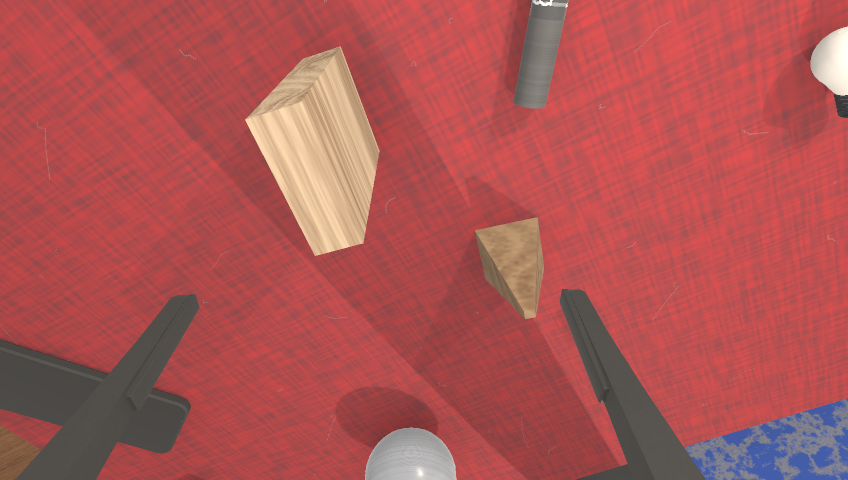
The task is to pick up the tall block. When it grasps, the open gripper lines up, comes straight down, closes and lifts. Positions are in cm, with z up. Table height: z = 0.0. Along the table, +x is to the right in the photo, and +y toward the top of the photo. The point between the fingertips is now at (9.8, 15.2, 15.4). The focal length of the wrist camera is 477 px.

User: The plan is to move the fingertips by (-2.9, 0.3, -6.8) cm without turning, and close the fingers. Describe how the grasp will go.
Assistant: It's held firmly, and lifts cleanly.

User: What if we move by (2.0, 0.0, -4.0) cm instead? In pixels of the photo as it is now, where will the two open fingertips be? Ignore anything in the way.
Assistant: (307, 221) and (589, 217)

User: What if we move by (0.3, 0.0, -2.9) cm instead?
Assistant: (245, 238) and (545, 234)
